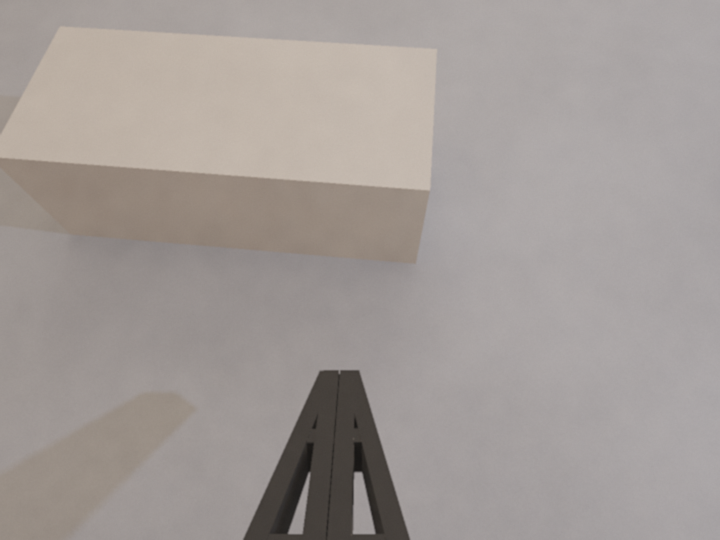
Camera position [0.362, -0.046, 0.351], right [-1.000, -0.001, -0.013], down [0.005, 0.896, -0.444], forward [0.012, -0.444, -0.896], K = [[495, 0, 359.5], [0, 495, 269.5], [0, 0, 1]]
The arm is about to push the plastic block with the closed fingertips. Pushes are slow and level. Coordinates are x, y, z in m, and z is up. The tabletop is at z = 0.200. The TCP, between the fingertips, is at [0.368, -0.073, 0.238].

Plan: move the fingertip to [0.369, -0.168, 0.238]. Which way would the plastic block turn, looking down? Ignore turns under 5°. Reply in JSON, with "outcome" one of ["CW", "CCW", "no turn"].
{"outcome": "CCW"}

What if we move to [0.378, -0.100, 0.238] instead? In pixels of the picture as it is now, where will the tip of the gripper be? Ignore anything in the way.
[300, 276]

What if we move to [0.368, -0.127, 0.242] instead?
[343, 180]
